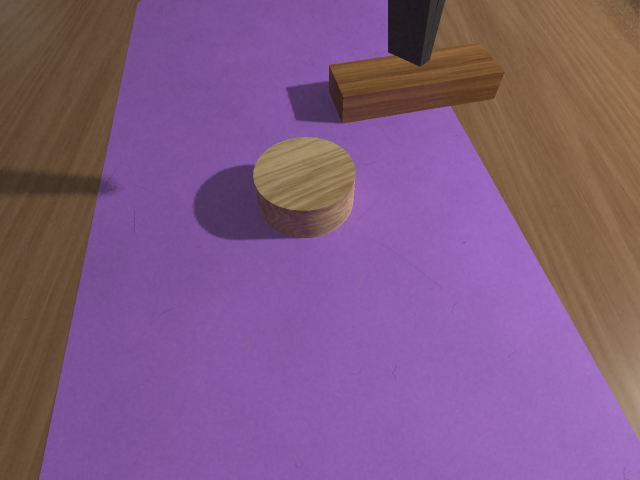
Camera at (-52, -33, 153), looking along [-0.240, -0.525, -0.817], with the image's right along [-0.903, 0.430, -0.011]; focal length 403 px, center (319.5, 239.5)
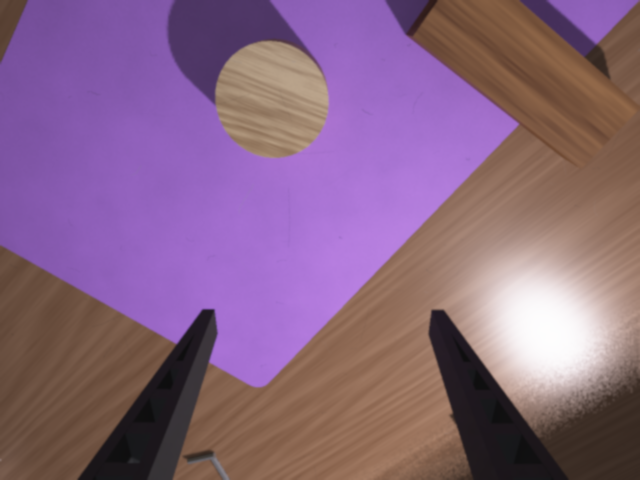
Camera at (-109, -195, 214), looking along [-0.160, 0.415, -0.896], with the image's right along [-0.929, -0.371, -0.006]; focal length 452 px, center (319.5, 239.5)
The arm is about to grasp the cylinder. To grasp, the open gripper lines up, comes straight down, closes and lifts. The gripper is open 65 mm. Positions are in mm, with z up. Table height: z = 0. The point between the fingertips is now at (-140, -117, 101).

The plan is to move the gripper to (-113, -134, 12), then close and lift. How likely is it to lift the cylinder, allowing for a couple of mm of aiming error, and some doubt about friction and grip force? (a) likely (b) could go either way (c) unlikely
c
